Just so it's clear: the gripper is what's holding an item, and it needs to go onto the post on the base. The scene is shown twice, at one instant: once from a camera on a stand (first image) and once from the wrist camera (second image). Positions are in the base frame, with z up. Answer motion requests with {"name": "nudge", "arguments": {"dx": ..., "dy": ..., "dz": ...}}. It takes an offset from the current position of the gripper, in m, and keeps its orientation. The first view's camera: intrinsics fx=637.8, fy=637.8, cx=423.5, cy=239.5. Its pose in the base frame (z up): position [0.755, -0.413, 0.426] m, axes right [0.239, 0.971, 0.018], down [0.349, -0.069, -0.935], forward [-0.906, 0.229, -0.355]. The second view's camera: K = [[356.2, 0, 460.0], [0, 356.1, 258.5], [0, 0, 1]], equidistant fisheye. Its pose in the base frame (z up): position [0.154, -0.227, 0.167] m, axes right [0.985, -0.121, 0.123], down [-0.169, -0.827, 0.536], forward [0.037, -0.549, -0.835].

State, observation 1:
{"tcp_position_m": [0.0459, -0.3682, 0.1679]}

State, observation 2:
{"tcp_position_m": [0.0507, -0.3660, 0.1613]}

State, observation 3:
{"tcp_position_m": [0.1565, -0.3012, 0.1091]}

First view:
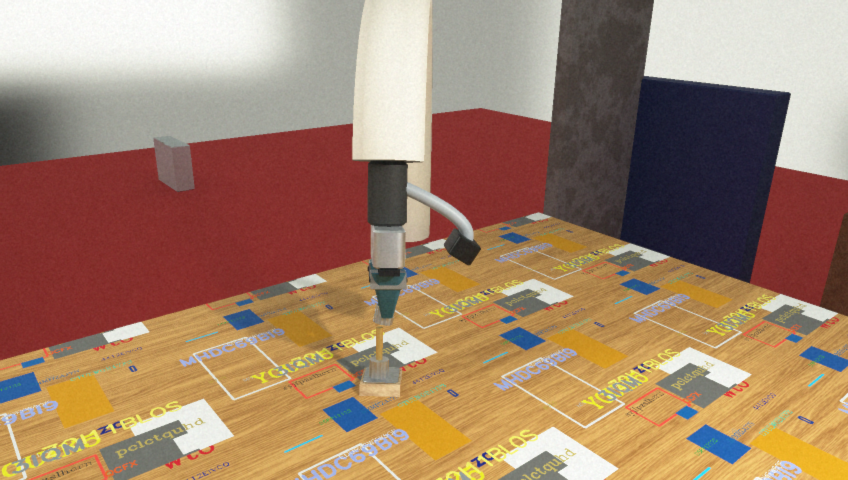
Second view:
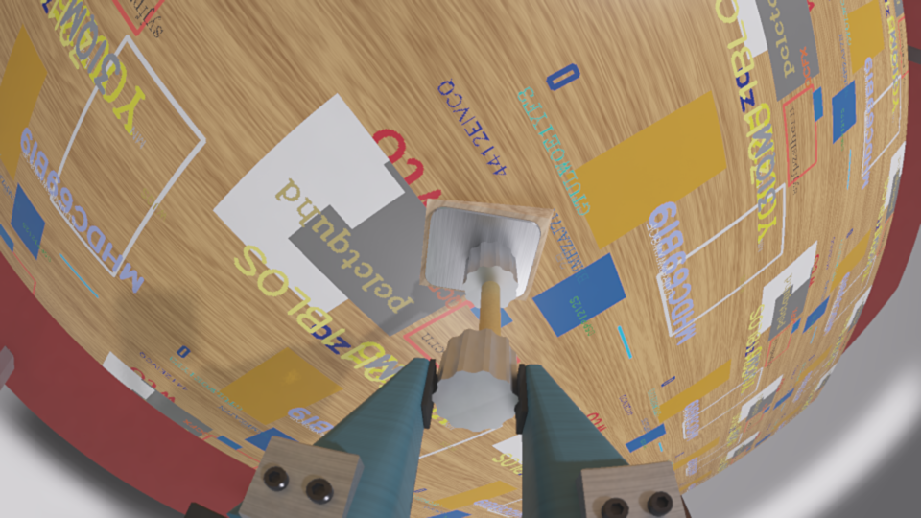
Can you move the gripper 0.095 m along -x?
{"name": "nudge", "arguments": {"dx": -0.0950, "dy": 0.0000, "dz": 0.0000}}
